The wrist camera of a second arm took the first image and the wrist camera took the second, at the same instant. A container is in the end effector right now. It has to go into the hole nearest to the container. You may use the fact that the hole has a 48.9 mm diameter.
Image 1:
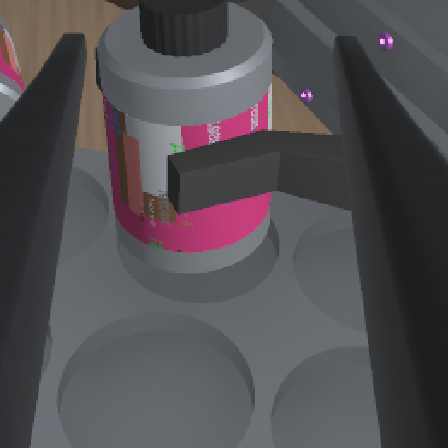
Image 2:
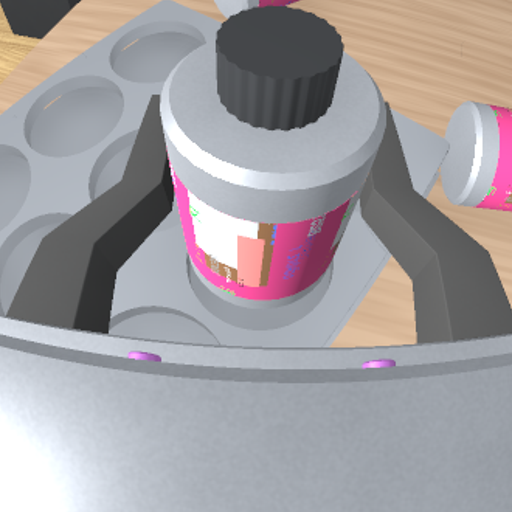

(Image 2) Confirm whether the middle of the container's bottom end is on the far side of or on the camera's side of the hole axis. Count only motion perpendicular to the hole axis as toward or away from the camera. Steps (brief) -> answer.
Image 2: leading end at (260, 242), hole at (260, 258)
Image 1: leading end at (193, 220), hole at (198, 239)
Let g be the gap along the axis, d the offset away from image 2's camera, and s the offset to the right in image 2
s ≈ 0.0 mm
In image 2 it looks 5.0 mm out along the axis: 0.38 g + 0.92 d = 5.0
In image 1 it looks 5.2 mm out along the axis: 0.71 g - 0.33 d + 0.62 s = 5.2
Solving: g = 8.3 mm, d = 2.0 mm
Final answer: far side
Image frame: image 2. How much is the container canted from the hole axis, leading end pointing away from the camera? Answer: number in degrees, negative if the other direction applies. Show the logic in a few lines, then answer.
Leading end at (260, 242)
50 mm back along its center line: (270, 136)
If it were straight, that would be at (260, 145)
The difference has a component of 8.6 px away from the camera
At about 3.6 px/mm, that's 8.6 / 3.6 = 2.4 mm
Its tail end leans asin(2.4 / 50) = 3° that way, so its leading end points towards the camera
Final answer: -3
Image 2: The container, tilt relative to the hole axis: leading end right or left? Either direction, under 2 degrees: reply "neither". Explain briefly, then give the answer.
Leading end at (260, 242)
50 mm back along its center line: (270, 136)
If it were straight, that would be at (260, 145)
The difference has a component of 10.2 px right
At about 4.6 px/mm, that's 10.2 / 4.6 = 2.2 mm
Its tail end leans asin(2.2 / 50) = 3° that way, so its leading end points left
Final answer: left
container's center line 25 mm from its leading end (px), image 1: (190, 153)
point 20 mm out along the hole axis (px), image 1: (200, 188)
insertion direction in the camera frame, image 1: [-0.04, 0.87, 0.50]
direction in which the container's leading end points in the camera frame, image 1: [0.02, 0.87, 0.48]
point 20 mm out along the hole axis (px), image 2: (260, 232)
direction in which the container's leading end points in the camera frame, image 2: [-0.05, 0.63, 0.77]
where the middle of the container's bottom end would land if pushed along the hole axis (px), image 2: (260, 253)
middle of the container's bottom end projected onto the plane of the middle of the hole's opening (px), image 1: (192, 241)
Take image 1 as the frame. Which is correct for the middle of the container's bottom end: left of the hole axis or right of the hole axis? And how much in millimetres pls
1.7 mm left
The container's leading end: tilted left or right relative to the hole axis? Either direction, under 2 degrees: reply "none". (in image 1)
right
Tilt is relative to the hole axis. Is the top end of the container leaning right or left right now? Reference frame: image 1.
Left
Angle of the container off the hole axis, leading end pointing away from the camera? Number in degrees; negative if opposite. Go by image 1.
-1
